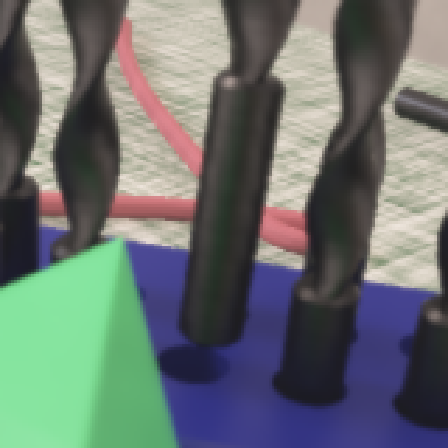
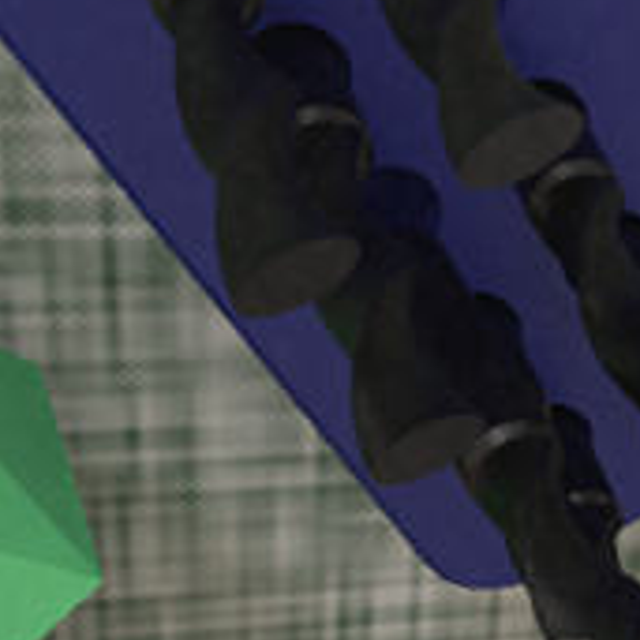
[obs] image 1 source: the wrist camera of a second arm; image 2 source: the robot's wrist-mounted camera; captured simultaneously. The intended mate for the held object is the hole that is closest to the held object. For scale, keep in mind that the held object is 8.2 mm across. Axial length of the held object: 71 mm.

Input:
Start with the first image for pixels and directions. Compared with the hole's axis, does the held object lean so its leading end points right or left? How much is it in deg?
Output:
Left, 2°
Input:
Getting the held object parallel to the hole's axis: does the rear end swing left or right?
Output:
Left
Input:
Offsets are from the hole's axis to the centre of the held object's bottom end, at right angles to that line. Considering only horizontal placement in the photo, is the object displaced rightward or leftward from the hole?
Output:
It's displaced rightward.
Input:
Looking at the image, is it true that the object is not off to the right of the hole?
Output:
No
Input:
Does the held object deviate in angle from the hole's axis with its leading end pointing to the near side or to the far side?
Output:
Near side
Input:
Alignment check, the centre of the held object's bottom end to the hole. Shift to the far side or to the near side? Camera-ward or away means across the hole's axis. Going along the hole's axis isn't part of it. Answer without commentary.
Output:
Far side
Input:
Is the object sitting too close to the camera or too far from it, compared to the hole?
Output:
Too close
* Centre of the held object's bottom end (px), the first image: (209, 336)
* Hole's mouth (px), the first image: (192, 363)
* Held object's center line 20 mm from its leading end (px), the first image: (233, 181)
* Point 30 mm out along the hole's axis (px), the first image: (216, 136)
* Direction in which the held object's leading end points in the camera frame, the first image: [-0.12, 0.87, 0.48]
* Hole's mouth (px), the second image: (388, 215)
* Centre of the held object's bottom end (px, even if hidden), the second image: (400, 265)
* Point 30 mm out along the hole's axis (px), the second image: (462, 405)
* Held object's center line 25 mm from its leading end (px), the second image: (488, 421)
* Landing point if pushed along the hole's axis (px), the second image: (390, 237)
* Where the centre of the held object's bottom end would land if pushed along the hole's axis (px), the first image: (205, 370)
